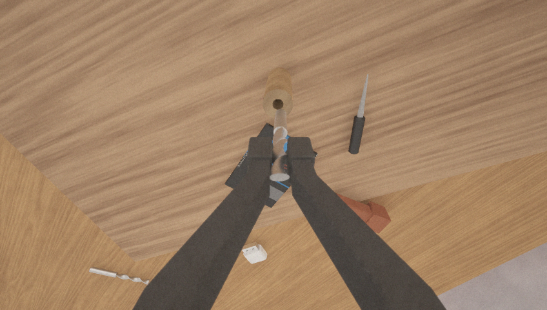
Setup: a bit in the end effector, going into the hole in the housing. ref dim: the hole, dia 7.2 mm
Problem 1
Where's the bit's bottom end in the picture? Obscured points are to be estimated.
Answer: (280, 114)
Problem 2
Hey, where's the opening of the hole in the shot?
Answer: (277, 104)
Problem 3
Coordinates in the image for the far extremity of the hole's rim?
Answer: (277, 109)
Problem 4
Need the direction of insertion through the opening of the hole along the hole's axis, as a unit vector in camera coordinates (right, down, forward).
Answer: [0.04, -0.53, 0.85]
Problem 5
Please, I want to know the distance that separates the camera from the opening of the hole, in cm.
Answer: 17.2 cm
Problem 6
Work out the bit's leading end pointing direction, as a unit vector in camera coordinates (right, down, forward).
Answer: [0.04, -0.42, 0.91]
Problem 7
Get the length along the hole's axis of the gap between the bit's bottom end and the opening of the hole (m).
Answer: 0.009
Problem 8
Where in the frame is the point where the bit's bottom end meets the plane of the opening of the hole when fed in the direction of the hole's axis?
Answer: (280, 108)
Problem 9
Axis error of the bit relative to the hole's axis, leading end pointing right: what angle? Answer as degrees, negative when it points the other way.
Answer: 0
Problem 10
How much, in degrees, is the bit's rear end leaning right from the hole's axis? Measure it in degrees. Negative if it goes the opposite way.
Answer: 0
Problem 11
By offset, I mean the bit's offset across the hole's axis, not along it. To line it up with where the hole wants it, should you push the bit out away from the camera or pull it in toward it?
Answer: Pull in
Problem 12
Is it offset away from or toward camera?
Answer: Away
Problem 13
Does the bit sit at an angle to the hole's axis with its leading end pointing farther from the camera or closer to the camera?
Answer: farther
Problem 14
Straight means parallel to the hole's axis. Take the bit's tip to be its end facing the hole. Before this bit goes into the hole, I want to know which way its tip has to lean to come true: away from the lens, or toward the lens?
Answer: Toward the lens
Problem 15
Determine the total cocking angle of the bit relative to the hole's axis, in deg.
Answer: 7
